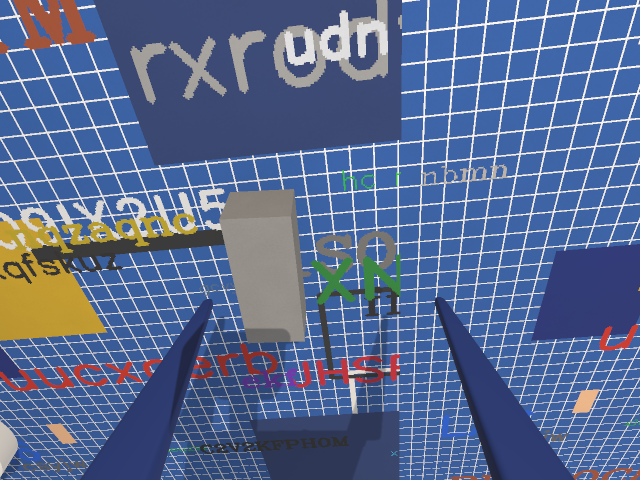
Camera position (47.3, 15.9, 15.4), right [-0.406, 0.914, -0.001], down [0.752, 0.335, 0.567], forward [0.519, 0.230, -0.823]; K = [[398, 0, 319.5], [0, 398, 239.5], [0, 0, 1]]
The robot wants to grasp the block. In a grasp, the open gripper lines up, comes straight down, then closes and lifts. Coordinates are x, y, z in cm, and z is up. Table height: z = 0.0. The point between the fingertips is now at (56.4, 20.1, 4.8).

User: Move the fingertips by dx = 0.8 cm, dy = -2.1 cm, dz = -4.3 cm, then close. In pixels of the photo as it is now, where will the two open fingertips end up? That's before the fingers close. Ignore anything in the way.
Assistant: (182, 234) and (361, 232)

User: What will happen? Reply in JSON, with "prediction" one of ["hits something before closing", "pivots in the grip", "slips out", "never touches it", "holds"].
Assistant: {"prediction": "holds"}

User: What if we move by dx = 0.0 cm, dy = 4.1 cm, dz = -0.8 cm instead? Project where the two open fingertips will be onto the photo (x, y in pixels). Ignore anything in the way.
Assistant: (316, 318) and (516, 317)

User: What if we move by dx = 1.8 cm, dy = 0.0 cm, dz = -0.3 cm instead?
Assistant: (202, 326) and (407, 325)
